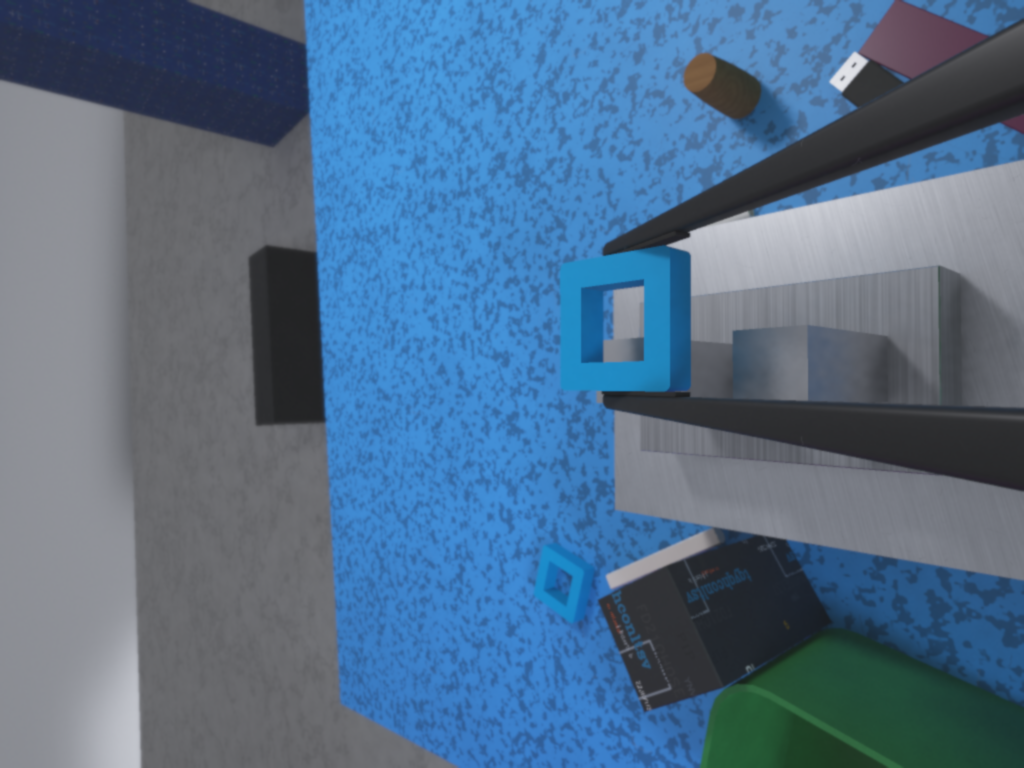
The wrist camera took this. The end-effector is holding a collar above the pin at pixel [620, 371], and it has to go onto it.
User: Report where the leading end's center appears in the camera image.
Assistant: (633, 325)

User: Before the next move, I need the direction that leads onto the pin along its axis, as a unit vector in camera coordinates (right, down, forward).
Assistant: [0.74, 0.00, 0.67]

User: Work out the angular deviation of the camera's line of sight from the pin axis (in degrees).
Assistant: 39 deg

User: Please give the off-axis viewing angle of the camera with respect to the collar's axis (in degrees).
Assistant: 36 deg

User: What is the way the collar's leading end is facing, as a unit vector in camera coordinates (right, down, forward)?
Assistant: [0.72, 0.00, 0.70]

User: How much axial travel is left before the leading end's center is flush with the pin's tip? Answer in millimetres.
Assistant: 12 mm

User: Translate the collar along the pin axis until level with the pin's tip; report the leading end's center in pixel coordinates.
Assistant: (658, 327)

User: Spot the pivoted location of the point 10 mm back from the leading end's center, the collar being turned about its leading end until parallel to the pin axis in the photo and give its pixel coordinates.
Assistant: (610, 322)

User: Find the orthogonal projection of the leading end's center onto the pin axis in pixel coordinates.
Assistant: (595, 370)

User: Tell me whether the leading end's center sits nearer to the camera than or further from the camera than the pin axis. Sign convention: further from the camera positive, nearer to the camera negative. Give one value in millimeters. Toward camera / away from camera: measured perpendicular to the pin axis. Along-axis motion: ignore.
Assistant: -13

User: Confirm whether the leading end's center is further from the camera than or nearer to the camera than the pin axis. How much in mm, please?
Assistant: Nearer, 13 mm

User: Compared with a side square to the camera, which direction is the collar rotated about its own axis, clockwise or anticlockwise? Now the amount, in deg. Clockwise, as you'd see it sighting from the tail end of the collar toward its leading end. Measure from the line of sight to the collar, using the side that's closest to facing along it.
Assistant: Anticlockwise, 9 deg

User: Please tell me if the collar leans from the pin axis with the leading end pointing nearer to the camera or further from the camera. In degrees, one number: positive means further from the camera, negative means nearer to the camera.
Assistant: 2

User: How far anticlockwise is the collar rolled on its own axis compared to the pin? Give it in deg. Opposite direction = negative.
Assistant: -1

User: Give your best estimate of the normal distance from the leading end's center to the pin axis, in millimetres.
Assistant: 18 mm
